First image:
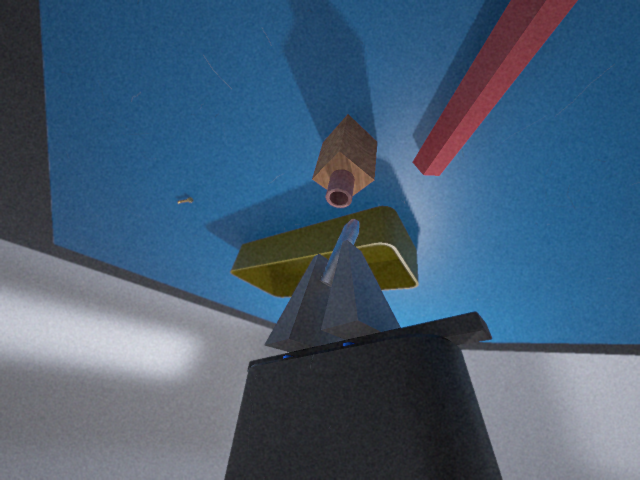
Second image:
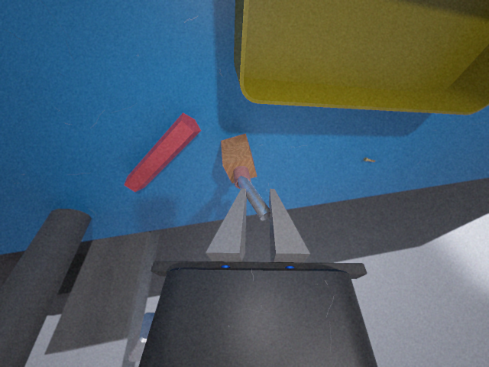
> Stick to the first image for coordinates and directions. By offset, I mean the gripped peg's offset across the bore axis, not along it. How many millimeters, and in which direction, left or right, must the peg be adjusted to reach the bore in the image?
12 mm, left

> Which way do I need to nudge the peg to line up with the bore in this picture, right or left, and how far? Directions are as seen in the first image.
Left, 12 mm

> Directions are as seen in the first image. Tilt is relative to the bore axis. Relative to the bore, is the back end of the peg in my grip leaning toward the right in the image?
No

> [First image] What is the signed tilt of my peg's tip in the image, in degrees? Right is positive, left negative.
14.5°

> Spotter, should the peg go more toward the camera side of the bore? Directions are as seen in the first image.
Yes

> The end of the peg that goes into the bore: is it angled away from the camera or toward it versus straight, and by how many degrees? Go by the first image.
Toward the camera, 13.5°

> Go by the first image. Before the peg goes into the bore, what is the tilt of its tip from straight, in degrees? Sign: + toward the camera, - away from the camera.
+13.5°
